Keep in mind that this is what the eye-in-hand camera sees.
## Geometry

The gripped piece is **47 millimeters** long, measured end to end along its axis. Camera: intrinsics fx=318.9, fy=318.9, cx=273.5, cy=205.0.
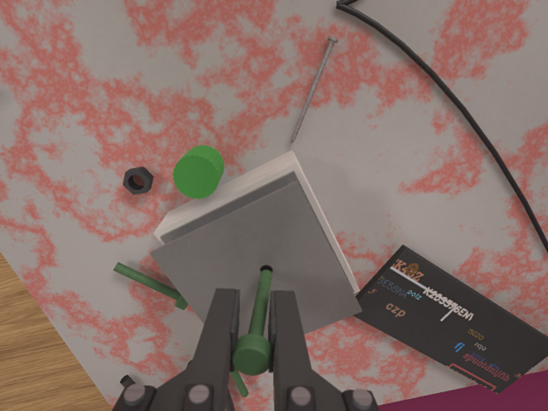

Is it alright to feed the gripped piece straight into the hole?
Not yet. Tilt the gripped piece's rear end 6.0° right, pivoting on its leading end. Then push it straight in.
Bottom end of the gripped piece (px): (266, 275)
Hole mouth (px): (266, 270)
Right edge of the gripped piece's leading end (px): (272, 275)
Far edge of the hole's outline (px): (266, 276)
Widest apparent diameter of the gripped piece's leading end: 12 px
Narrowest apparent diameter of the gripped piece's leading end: 10 px
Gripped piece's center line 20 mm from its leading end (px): (261, 304)
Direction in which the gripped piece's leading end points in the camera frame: [0.08, -0.38, 0.92]
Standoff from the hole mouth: 3.4 mm
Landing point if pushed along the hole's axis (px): (266, 270)
